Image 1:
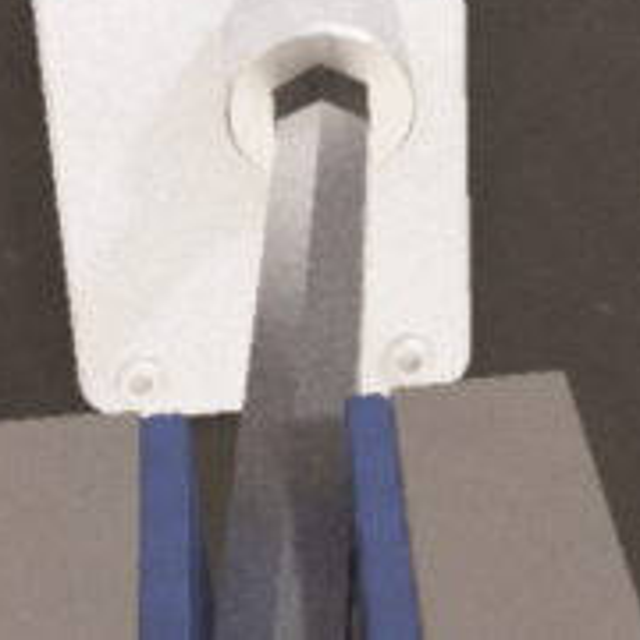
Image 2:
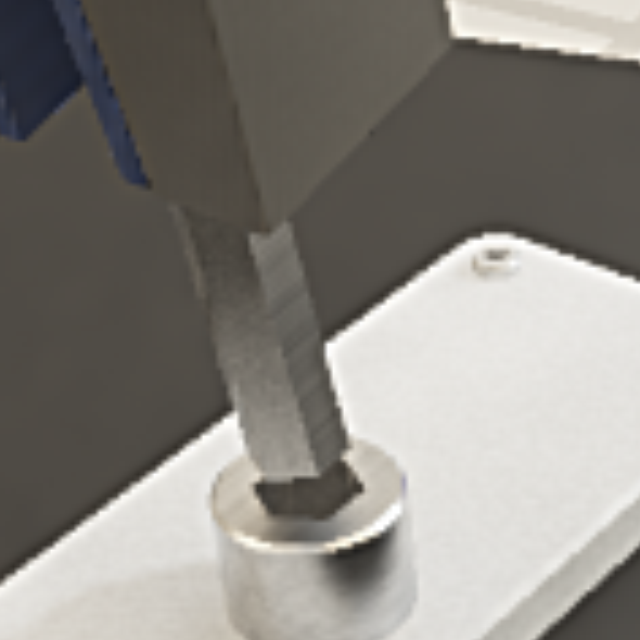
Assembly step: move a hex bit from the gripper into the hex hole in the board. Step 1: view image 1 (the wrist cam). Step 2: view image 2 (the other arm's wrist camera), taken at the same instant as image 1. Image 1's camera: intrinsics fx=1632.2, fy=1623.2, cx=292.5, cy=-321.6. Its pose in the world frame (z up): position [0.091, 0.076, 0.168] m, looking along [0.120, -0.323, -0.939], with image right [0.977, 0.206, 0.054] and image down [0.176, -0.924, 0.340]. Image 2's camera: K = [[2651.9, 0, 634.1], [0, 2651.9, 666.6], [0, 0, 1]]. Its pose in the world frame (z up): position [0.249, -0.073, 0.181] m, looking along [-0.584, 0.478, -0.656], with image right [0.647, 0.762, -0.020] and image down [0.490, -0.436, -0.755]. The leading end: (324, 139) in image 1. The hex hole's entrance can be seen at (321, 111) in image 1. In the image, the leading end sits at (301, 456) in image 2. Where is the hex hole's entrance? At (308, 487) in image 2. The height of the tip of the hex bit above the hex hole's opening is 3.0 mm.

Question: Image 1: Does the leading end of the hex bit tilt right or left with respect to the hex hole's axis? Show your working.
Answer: Leading end at (324, 139)
30 mm back along its center line: (296, 486)
If it were straight, that would be at (363, 460)
The difference has a component of 70.3 px left
At about 17.73 px/mm, that's 70.3 / 17.73 = 4.0 mm
Its back end leans asin(4.0 / 30) = 8° that way, so its leading end points right
=> right
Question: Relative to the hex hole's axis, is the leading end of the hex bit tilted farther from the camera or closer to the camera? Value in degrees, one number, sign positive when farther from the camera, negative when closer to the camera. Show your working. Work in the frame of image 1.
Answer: If it were straight, the hex bit would be seen about 36° from end-on
It's seen about 40° from end-on
Its back end leans 40 - 36 = 4° farther from the camera, so its leading end points closer to the camera
=> -4
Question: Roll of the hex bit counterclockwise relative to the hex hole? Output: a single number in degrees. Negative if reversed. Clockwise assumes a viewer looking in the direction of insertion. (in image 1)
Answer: +1
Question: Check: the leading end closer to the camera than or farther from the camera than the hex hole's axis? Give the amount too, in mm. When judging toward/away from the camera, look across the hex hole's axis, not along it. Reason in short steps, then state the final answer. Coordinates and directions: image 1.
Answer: Image 1: leading end at (324, 139), hex hole at (321, 111)
Image 2: leading end at (301, 456), hex hole at (308, 487)
Let g be the gap along the axis, d the offset away from image 1's camera, and s the offset to the right in image 1
s ≈ 0.0 mm
In image 1 it looks 2.0 mm out along the axis: 0.57 g + 0.82 d = 2.0
In image 2 it looks 2.3 mm out along the axis: 0.8 g - 0.45 d - 0.39 s = 2.3
Solving: g = 3.1 mm, d = 0.3 mm
=> farther, 0.3 mm
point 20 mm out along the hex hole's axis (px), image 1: (343, 295)
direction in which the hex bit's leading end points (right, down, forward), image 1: [0.07, -0.40, 0.91]
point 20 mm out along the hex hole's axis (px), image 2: (278, 253)
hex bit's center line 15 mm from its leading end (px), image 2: (249, 279)
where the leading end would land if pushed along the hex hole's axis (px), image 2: (305, 490)
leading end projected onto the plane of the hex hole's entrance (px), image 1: (322, 114)
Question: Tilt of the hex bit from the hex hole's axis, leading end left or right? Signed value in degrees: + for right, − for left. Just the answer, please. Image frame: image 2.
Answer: +8
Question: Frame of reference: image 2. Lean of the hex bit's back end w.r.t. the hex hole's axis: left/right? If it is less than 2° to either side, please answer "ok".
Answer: left
